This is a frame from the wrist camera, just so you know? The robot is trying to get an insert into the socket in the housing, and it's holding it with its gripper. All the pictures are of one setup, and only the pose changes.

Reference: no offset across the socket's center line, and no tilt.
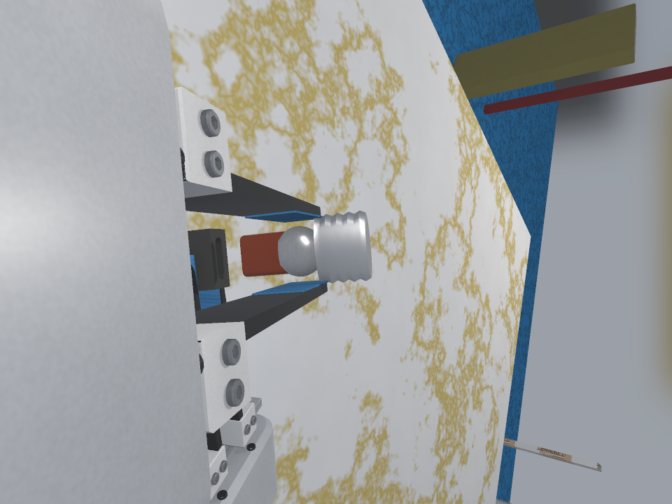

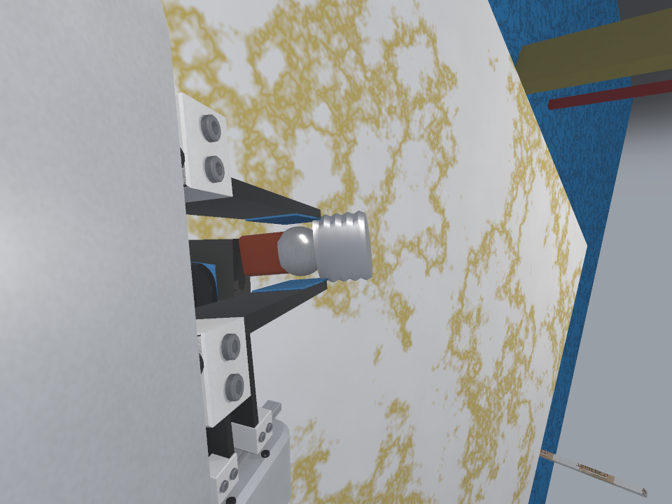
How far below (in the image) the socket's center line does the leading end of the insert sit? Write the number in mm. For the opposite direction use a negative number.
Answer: -5.6
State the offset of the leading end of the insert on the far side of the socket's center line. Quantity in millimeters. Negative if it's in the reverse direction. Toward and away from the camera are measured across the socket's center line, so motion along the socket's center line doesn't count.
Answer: 0.0

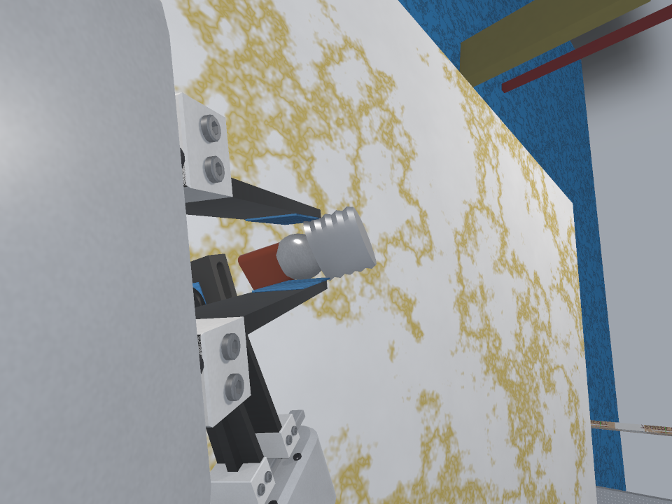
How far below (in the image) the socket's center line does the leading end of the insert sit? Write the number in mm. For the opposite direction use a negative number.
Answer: 0.2
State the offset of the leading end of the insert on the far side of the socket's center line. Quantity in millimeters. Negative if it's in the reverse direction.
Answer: -8.8

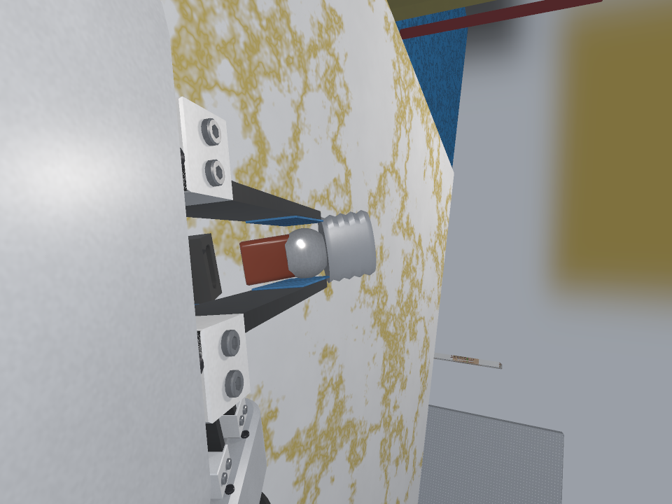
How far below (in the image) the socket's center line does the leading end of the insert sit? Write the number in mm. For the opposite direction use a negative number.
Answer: 0.4
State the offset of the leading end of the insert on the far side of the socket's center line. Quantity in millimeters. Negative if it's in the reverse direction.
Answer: -2.1

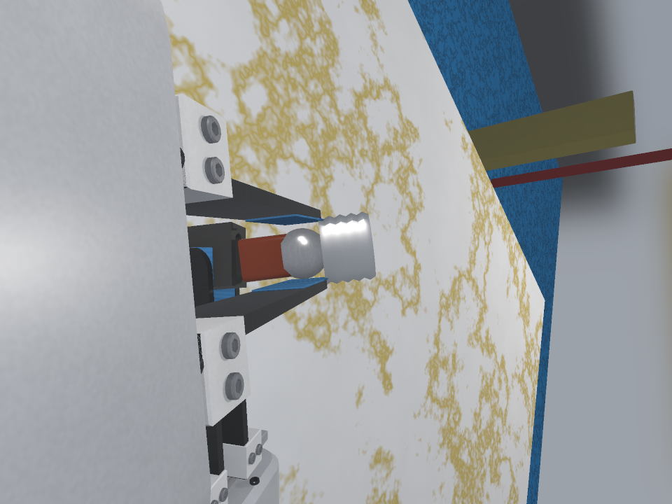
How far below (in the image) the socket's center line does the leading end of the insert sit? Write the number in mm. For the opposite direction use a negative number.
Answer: 2.5
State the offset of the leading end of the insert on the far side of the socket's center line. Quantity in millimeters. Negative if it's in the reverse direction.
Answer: -0.5

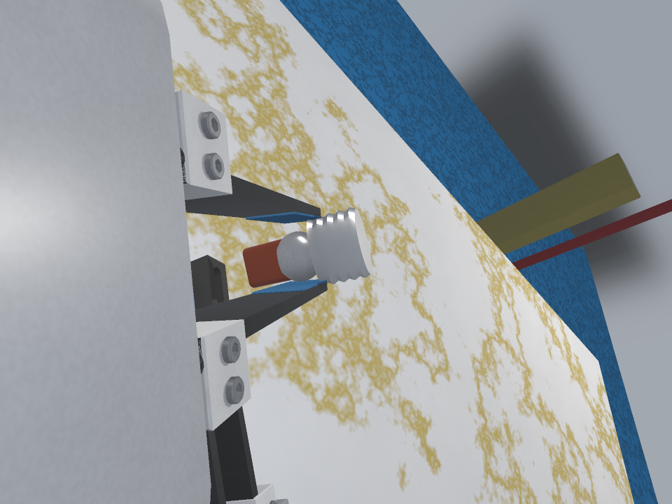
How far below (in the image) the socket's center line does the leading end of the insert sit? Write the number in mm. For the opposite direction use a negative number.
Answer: -2.7
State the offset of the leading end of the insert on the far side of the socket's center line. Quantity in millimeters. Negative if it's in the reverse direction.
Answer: 7.0

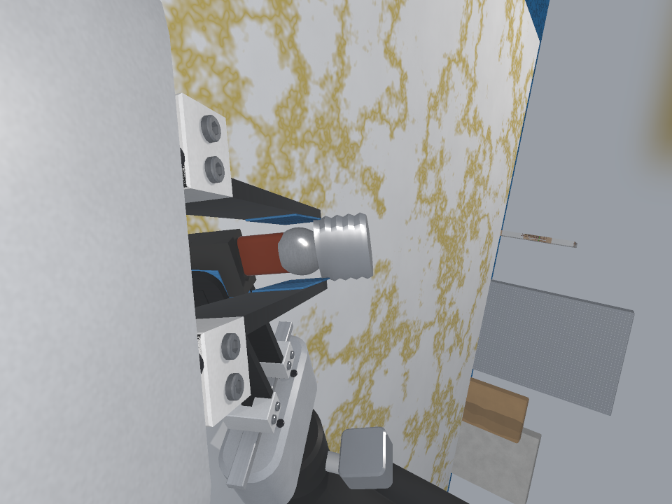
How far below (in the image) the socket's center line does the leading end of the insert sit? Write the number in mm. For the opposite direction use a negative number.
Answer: -2.6
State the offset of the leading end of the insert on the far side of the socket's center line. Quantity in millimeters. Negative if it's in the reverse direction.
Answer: -0.7

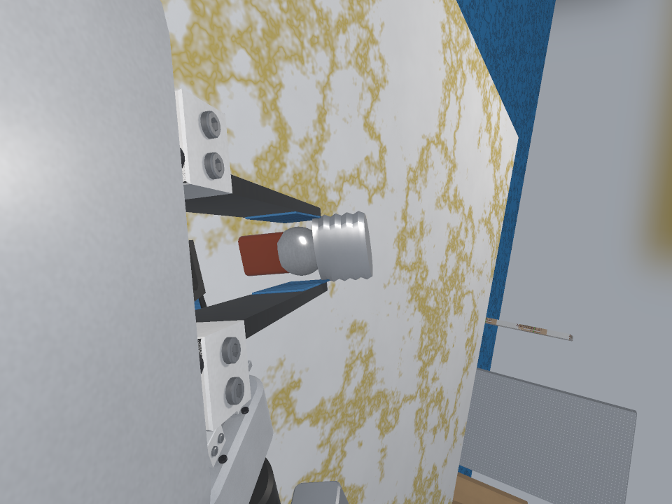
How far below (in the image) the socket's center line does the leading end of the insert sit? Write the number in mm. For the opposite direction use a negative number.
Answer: -5.0
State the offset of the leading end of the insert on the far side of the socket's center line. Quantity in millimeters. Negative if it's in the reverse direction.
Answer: -1.5
